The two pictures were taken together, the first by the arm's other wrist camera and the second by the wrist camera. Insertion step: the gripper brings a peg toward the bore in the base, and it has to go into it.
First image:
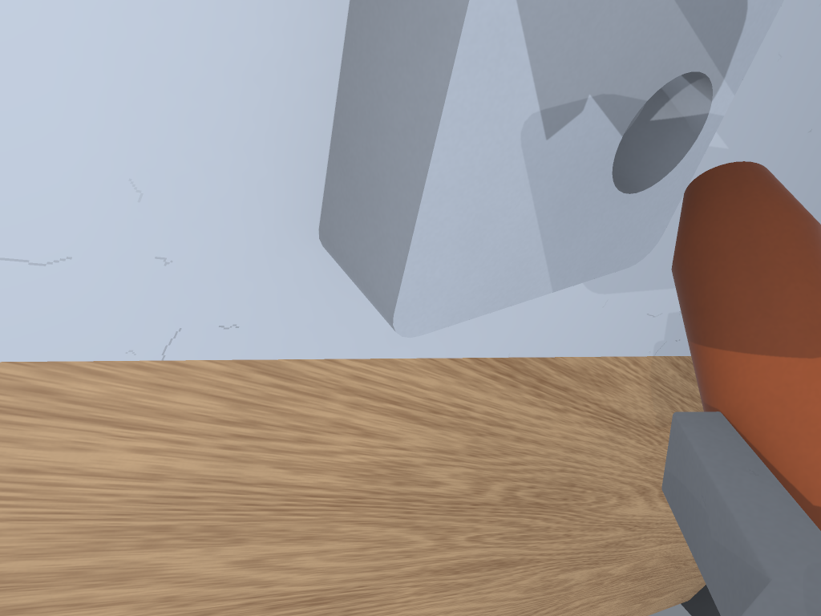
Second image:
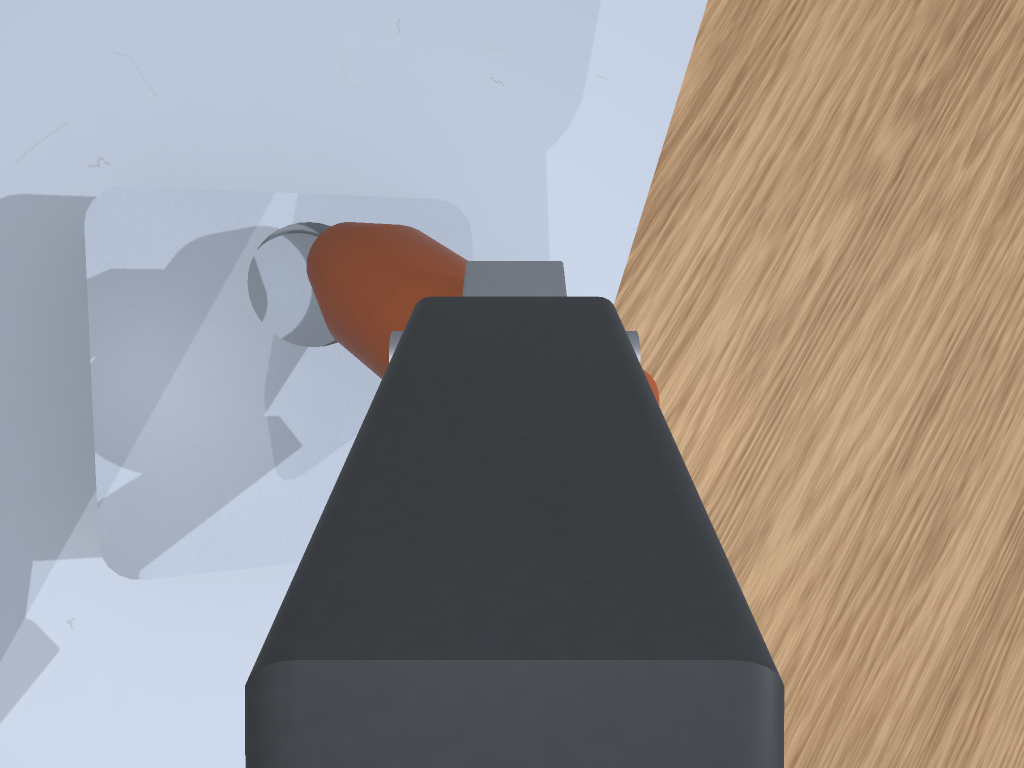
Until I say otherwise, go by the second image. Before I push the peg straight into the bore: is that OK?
Not yet. Swing the peg's back end 20.2° left and 27.2° up in the image, pivoting on its tip. Move the peg 2.8 mm left and 2.9 mm down in the image. Then push it straight in.
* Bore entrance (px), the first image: x=662, y=136
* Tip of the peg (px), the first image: x=726, y=189
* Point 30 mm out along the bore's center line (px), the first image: x=817, y=235
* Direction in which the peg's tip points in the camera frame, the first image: [-0.01, -0.87, 0.50]
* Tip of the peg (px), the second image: x=342, y=260
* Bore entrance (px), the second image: x=312, y=284
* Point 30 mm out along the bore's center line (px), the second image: x=345, y=264
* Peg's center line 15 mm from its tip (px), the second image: x=390, y=295
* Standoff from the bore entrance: 13.2 mm
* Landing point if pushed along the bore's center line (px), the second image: x=328, y=269
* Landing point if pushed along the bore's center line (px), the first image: x=665, y=149
